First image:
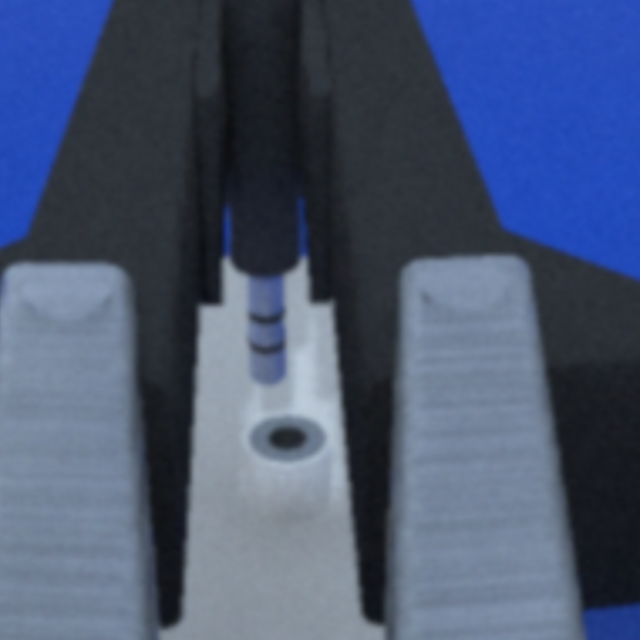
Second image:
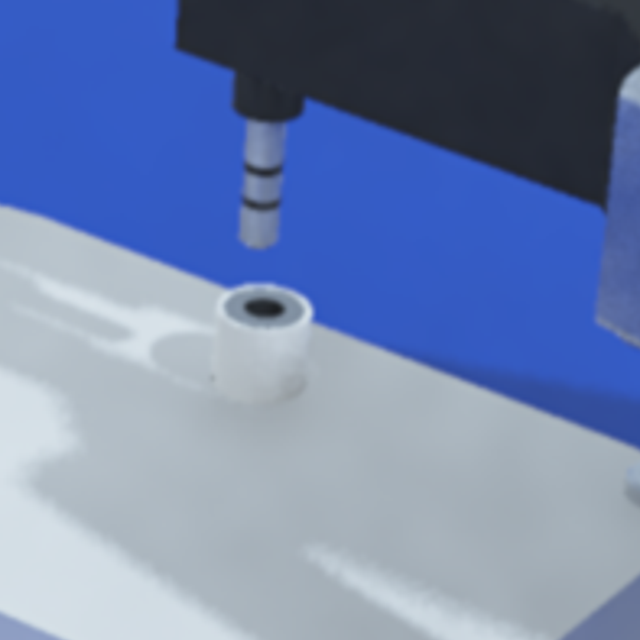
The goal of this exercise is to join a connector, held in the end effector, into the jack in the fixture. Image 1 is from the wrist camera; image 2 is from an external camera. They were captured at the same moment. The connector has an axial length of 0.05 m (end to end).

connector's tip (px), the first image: (267, 378)
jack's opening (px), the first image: (287, 438)
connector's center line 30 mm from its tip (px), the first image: (262, 105)
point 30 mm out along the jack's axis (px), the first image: (284, 181)
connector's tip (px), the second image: (258, 242)
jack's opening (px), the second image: (264, 308)
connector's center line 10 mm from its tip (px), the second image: (265, 146)
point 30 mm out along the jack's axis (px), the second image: (285, 18)
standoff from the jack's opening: 8 mm
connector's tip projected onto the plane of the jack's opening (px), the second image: (252, 315)
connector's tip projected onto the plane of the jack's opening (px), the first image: (268, 438)
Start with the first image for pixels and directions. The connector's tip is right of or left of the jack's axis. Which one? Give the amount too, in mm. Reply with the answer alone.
left, 2 mm
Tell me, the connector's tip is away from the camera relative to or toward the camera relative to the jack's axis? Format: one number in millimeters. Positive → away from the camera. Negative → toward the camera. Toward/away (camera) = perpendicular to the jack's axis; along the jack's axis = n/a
0
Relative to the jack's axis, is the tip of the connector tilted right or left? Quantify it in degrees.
0 deg
